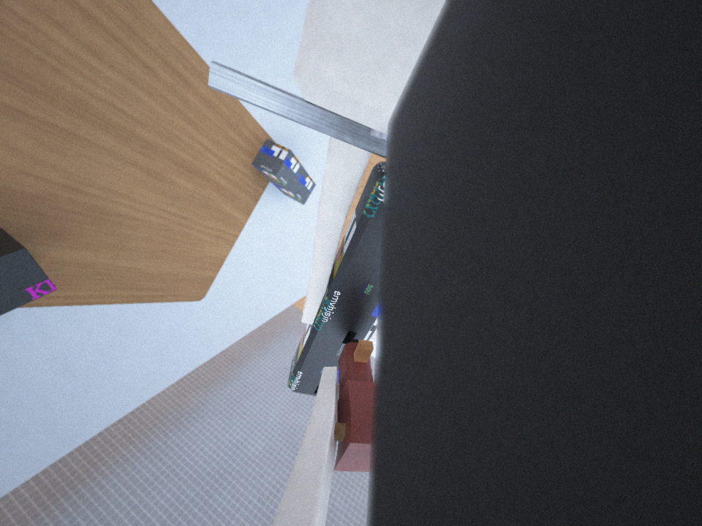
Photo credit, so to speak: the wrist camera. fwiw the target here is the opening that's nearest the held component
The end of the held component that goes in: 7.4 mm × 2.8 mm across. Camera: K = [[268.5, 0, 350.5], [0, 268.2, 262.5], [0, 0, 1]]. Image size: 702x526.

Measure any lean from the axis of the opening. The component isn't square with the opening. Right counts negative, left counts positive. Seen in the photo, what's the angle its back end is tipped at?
-3.1°

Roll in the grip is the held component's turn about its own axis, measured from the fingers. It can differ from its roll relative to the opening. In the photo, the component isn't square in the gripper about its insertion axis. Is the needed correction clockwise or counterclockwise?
Counterclockwise

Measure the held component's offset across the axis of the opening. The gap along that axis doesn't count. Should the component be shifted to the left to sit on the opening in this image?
Yes

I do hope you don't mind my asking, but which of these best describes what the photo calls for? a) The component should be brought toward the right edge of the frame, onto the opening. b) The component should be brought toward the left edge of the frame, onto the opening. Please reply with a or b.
b

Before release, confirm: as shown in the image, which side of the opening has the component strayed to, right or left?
Right
